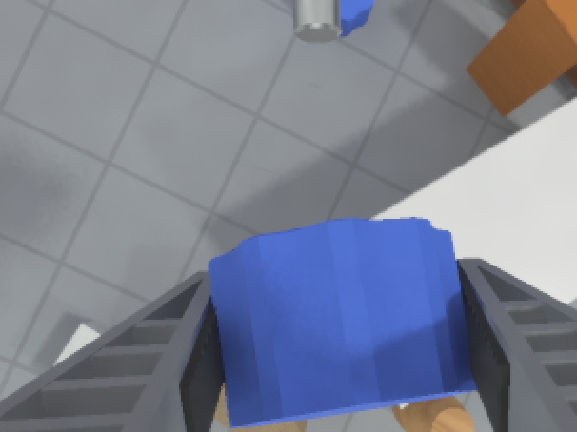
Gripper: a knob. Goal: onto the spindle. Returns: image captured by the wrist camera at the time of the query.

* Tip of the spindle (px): (318, 35)
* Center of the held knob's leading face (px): (331, 252)
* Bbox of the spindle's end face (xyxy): [294, 26, 341, 44]
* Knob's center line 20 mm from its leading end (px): (353, 399)
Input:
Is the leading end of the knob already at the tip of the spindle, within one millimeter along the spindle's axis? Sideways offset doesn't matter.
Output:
No
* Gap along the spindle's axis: 2.30 cm
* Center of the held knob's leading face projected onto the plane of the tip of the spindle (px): (321, 79)
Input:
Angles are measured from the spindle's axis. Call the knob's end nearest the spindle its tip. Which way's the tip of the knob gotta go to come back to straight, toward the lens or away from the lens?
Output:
Toward
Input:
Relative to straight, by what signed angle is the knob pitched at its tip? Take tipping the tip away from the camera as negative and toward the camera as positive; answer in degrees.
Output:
-7°
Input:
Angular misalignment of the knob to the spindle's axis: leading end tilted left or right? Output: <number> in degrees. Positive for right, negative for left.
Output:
-5
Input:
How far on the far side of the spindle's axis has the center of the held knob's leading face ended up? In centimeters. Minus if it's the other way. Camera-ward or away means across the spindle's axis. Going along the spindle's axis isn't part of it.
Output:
1.53
